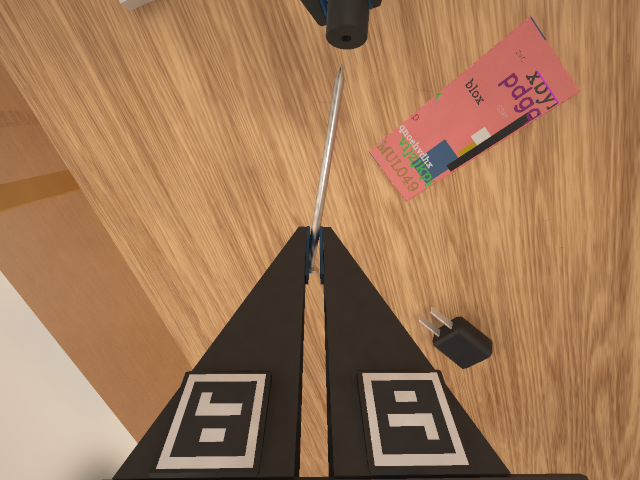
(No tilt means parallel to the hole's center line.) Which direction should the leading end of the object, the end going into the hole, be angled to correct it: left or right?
left
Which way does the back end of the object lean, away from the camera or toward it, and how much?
Away from the camera, 3.9 degrees.
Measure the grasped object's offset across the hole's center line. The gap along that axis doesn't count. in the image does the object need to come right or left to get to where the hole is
right
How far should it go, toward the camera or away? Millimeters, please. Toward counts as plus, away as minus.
-4 mm
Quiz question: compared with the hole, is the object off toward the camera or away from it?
Toward it
